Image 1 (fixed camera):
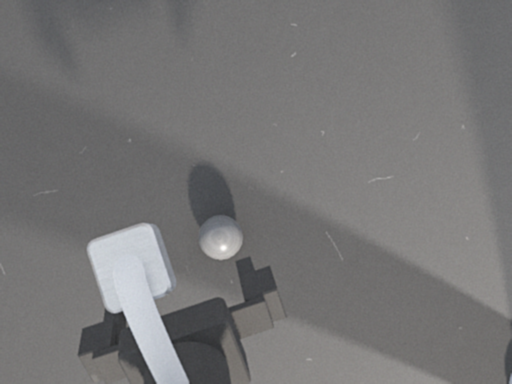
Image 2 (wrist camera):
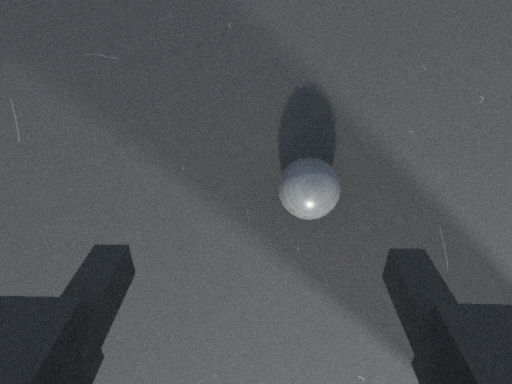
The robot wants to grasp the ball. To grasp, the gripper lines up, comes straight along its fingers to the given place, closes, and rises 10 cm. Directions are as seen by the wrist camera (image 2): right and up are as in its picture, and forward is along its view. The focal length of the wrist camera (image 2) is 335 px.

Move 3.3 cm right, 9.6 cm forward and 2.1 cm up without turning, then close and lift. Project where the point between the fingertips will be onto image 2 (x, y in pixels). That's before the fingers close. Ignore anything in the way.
(310, 194)

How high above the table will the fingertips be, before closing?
2.3 cm

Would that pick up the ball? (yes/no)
yes
